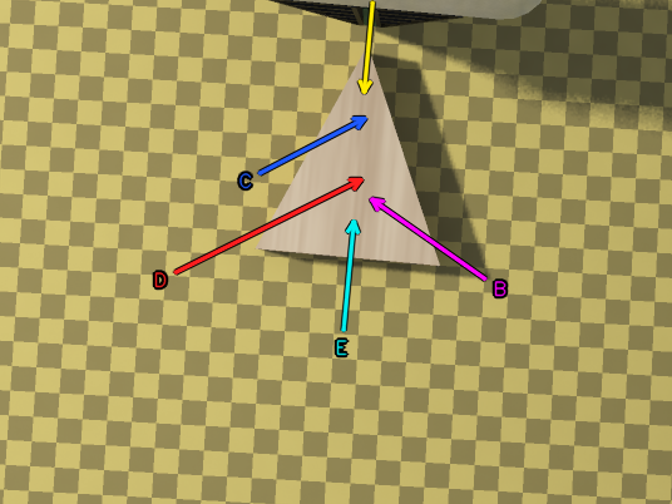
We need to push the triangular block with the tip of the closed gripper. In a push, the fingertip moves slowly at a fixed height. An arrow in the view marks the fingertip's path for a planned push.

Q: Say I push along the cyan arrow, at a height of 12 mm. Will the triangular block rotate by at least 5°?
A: No.
